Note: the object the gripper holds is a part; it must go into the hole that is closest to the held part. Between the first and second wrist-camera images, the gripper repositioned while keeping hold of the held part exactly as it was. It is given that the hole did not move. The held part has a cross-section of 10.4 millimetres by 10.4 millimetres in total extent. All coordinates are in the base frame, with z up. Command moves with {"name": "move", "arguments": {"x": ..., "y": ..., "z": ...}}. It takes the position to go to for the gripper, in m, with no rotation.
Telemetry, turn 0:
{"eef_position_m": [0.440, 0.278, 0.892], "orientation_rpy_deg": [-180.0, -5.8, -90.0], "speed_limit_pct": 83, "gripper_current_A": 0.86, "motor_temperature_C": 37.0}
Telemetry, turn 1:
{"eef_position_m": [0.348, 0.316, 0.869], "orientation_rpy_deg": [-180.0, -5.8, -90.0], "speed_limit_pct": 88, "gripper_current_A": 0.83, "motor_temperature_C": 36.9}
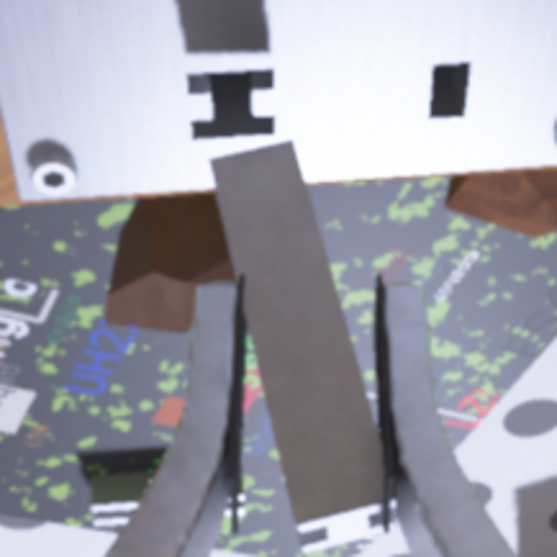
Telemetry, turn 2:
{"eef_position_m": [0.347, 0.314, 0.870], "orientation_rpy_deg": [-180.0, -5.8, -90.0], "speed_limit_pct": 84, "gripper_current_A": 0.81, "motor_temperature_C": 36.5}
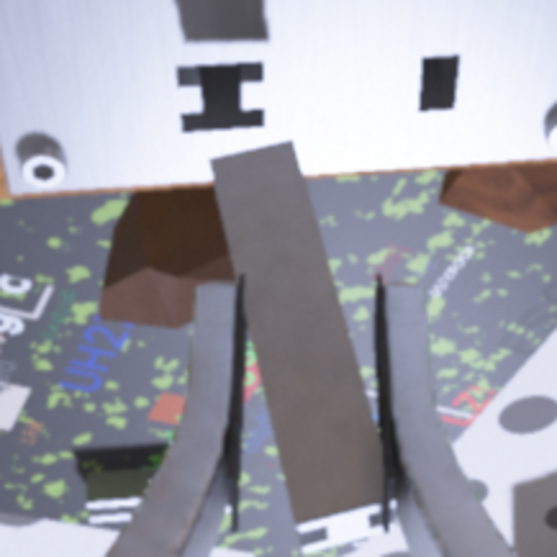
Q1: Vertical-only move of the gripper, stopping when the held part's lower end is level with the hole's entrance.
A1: {"name": "move", "arguments": {"x": 0.347, "y": 0.314, "z": 0.858}}
